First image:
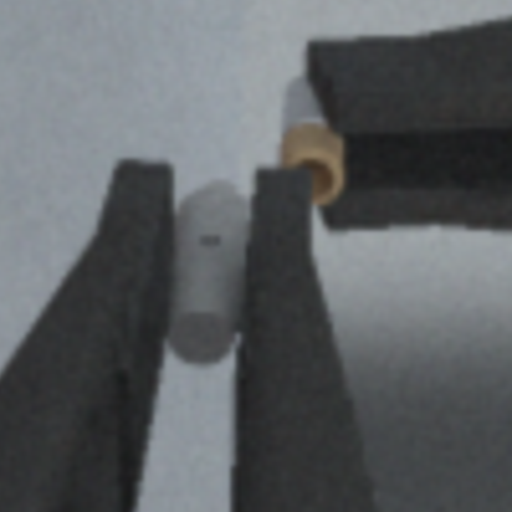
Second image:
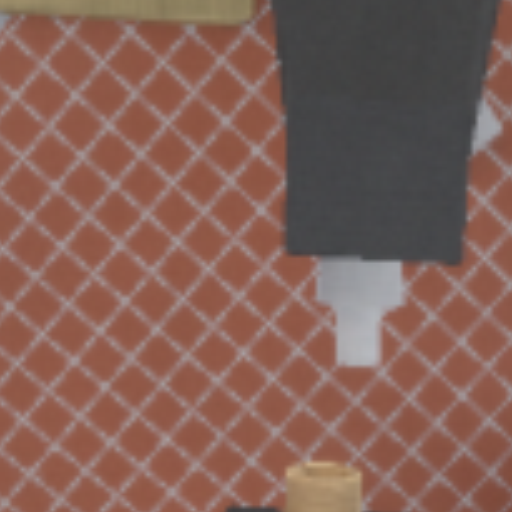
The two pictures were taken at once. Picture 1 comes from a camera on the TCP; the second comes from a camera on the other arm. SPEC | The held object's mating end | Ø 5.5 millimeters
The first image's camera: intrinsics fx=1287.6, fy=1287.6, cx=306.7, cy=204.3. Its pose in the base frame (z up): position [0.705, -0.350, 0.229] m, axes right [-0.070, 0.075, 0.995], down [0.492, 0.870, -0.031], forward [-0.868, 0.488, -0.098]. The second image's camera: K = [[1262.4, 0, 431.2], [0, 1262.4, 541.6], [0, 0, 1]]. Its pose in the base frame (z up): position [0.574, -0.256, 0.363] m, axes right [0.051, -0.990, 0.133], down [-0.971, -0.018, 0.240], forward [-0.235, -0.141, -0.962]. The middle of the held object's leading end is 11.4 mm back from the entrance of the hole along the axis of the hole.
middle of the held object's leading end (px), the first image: (221, 196)
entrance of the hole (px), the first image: (310, 178)
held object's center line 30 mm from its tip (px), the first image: (202, 326)
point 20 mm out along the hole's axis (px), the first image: (309, 253)
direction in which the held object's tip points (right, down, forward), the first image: [0.01, -0.49, 0.87]
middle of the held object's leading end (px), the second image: (356, 362)
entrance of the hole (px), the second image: (324, 470)
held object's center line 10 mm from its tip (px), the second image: (360, 283)
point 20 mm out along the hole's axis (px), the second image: (329, 303)
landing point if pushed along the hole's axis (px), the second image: (353, 450)
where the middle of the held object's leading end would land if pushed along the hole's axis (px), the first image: (227, 156)
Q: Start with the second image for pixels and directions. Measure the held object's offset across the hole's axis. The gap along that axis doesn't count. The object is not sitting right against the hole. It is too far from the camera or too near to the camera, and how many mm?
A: Too far from the camera, by 12 mm.
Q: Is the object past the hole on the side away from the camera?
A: Yes
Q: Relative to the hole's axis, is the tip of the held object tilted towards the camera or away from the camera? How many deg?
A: 0.0°
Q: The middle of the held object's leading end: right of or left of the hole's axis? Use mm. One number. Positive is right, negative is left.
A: 4
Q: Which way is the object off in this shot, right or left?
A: It's off to the right.
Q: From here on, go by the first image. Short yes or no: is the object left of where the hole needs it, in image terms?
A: Yes
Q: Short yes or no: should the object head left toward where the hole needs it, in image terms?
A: No
